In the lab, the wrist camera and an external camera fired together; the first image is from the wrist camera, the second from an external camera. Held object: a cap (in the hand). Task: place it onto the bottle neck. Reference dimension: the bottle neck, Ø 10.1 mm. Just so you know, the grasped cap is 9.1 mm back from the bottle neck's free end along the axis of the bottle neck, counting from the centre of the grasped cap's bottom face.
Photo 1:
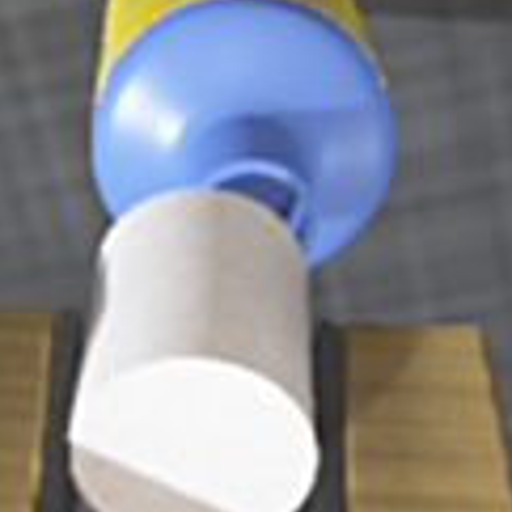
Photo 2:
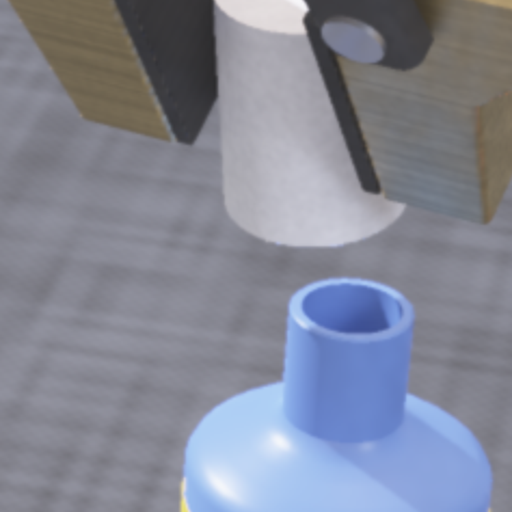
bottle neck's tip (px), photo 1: (251, 222)
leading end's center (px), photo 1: (201, 275)
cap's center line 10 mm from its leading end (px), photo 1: (196, 361)
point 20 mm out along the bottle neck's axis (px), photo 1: (266, 352)
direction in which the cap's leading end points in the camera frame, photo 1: [0.07, -0.54, 0.84]
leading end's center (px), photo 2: (315, 198)
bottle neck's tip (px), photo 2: (352, 308)
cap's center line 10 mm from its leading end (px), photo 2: (312, 91)
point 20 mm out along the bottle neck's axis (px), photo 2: (371, 86)
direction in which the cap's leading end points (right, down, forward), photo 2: [0.09, 0.81, 0.57]
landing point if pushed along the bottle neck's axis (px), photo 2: (308, 296)
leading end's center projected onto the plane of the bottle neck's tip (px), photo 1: (199, 222)
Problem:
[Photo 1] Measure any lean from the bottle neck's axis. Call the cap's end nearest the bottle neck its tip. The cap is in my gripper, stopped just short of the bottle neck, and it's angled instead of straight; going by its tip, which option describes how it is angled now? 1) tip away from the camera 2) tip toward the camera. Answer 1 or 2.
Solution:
2
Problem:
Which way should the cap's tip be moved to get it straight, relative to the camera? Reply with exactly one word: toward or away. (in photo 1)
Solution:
away
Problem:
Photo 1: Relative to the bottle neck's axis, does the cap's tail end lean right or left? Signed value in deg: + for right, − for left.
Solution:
-3
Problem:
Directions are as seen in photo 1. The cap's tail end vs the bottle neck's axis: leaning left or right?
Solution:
left
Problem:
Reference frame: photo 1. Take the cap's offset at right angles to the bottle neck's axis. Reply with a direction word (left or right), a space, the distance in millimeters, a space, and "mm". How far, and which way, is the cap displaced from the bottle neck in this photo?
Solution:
left 3.9 mm
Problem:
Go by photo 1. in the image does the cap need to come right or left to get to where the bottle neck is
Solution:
right
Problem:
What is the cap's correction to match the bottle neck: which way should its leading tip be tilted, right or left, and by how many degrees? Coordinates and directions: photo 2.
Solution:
Left, 5 degrees
